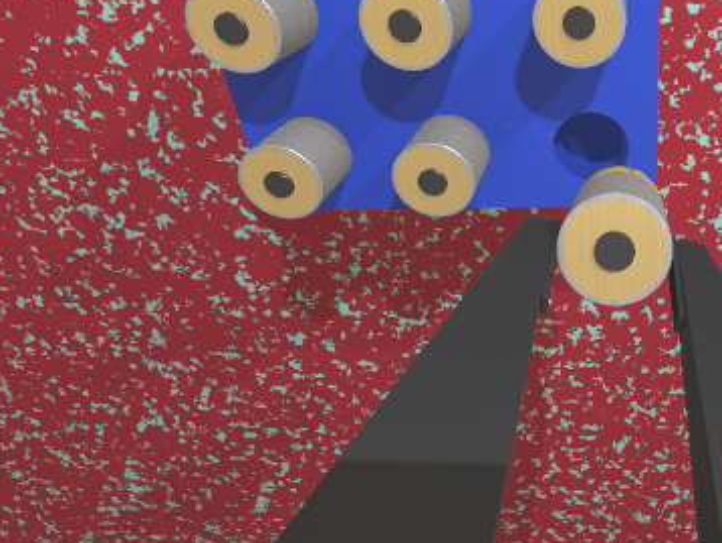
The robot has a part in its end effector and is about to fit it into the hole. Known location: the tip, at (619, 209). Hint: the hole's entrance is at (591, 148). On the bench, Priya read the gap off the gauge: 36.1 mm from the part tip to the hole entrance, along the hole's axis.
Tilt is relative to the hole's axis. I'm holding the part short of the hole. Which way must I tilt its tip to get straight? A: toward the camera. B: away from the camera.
A
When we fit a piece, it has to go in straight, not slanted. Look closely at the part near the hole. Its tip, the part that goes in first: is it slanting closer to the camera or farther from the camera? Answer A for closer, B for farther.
B
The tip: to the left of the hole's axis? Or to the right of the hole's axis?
Right
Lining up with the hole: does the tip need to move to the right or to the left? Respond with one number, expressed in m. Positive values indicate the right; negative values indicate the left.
-0.0105
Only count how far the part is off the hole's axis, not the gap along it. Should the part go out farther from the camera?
No
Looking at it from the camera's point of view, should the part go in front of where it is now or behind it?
front
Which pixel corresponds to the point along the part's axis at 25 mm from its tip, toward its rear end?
(617, 227)
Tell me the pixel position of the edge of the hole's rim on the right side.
(628, 151)
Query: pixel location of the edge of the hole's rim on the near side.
(593, 112)
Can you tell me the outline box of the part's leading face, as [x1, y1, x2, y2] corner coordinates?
[576, 166, 662, 251]
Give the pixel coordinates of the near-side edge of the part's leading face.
(623, 166)
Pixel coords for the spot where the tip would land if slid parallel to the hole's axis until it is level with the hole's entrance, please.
(620, 159)
